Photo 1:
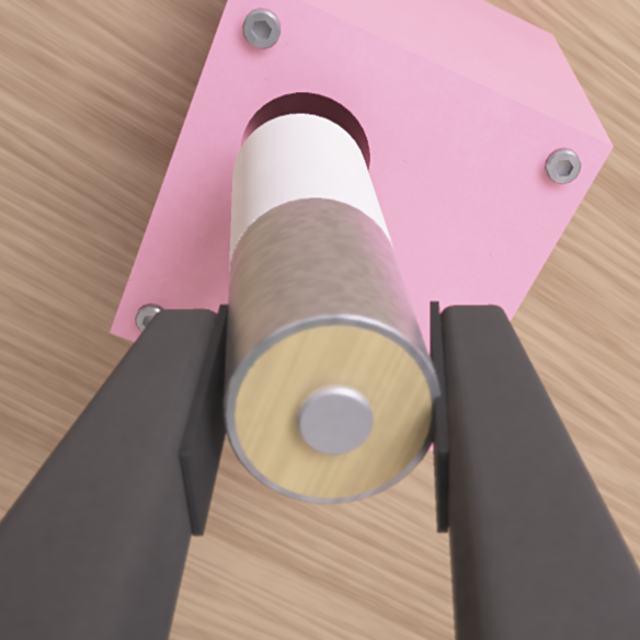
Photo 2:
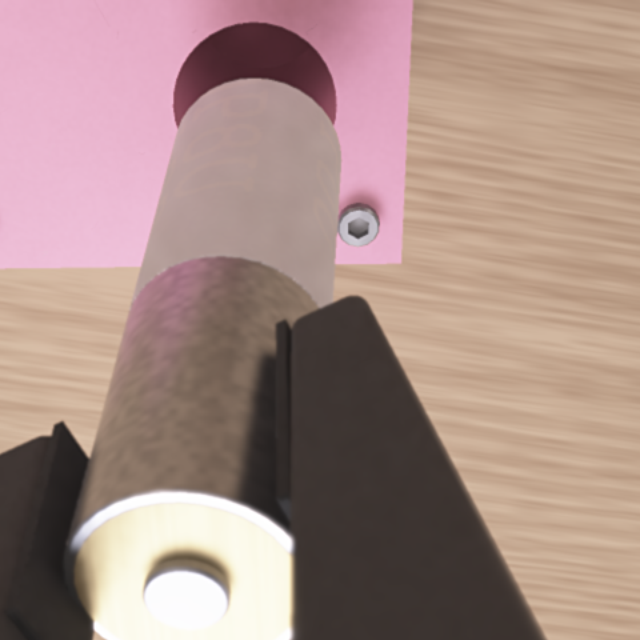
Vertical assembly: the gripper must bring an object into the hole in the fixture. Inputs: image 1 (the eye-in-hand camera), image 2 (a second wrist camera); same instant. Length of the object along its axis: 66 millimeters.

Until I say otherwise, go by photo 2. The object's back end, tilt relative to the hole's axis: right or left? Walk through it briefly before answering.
Leading end at (257, 157)
50 mm back along its center line: (209, 453)
If it were straight, that would be at (244, 398)
The difference has a component of 32.3 px left
At about 12.64 px/mm, that's 32.3 / 12.64 = 2.6 mm
Its back end leans asin(2.6 / 50) = 3° that way, so its leading end points right
Answer: Left
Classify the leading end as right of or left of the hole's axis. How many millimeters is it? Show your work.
Leading end at (257, 157), hole at (254, 106)
Gap along the axis ≈ 12.8 mm
Pushed straight in, it lands at (259, 116)
Its miss has a component of 5.7 px right
Scale that way ≈ 8.58 px/mm
Offset = 5.7 / 8.58 = 0.7 mm
Answer: Right, 0.7 mm
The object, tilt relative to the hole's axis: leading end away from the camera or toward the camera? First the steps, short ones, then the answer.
If it were straight, the object would be seen about 21° from end-on
It's seen about 28° from end-on
Its back end leans 28 - 21 = 7° away from the camera, so its leading end points toward the camera
Answer: Toward
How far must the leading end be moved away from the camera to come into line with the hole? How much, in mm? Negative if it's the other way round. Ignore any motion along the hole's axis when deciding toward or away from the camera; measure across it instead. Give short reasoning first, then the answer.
Photo 2: leading end at (257, 157), hole at (254, 106)
Photo 1: leading end at (300, 180), hole at (305, 156)
Let g be the gap along the axis, d the offset away from photo 2's camera, and s the offset to the right in photo 2
s ≈ 0.7 mm
In photo 2 it looks 5.3 mm out along the axis: 0.33 g + 0.95 d - 0.01 s = 5.3
In photo 1 it looks 3.3 mm out along the axis: 0.35 g - 0.88 d - 0.31 s = 3.3
Solving: g = 12.9 mm, d = 1.1 mm
Answer: -1.1
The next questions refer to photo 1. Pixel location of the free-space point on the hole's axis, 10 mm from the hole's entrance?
(301, 182)
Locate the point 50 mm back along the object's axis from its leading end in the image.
(323, 339)
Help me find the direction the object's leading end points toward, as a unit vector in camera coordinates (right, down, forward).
[-0.12, -0.50, 0.86]
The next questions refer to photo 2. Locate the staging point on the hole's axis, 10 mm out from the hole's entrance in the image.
(252, 137)
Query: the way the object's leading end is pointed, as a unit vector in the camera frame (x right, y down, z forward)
[0.07, -0.68, 0.73]
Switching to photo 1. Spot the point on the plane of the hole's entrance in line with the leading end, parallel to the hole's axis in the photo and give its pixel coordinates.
(305, 148)
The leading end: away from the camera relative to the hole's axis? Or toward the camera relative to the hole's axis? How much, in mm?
Toward, 1.3 mm
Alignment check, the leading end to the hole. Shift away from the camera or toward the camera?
Away
